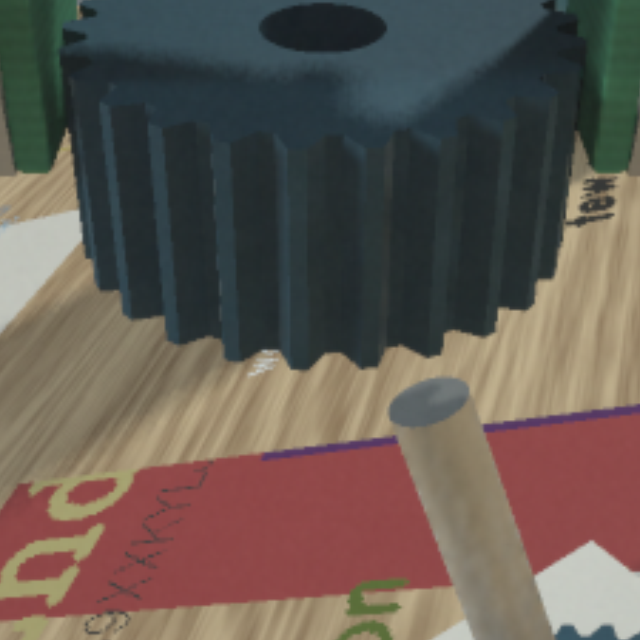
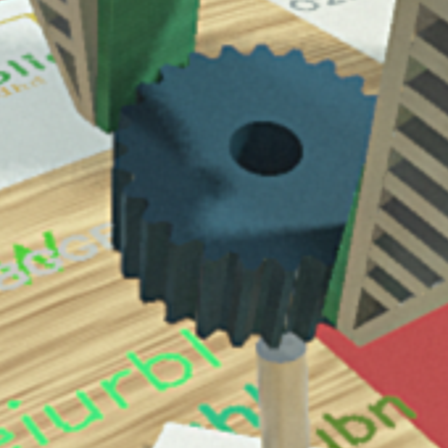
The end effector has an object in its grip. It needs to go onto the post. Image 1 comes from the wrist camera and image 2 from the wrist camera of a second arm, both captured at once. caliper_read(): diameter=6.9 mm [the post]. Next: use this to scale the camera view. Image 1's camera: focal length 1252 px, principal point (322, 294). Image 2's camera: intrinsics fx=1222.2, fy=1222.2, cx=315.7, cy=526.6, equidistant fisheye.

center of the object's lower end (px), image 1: (322, 225)
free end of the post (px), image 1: (428, 401)
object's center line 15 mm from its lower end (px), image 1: (322, 35)
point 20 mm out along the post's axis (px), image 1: (349, 183)
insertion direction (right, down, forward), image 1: [0.33, 0.84, 0.42]
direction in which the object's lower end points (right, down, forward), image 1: [0.00, 0.82, 0.57]
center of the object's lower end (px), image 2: (251, 230)
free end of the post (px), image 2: (281, 346)
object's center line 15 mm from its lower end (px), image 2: (265, 151)
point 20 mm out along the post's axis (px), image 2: (275, 220)
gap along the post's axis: 18.1 mm
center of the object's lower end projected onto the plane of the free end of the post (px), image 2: (258, 343)
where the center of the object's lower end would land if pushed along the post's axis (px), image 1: (396, 420)
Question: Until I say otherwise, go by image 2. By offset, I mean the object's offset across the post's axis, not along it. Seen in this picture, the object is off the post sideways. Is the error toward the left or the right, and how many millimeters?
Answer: Toward the left, 3.0 mm
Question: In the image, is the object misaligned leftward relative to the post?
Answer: Yes
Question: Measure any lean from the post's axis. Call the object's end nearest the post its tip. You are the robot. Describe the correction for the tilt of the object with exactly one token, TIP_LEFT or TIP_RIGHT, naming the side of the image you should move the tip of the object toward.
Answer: TIP_RIGHT
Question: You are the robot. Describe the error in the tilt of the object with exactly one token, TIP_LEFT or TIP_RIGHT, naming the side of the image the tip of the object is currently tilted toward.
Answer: TIP_LEFT
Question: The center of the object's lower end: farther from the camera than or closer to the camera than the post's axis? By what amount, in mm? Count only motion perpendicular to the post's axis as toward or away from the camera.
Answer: farther, 0.8 mm
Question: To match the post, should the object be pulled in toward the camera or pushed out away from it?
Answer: Pulled in
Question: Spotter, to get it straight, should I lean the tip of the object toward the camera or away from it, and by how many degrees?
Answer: Toward the camera, 19°
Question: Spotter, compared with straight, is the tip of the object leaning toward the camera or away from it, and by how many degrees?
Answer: Away from the camera, 19°
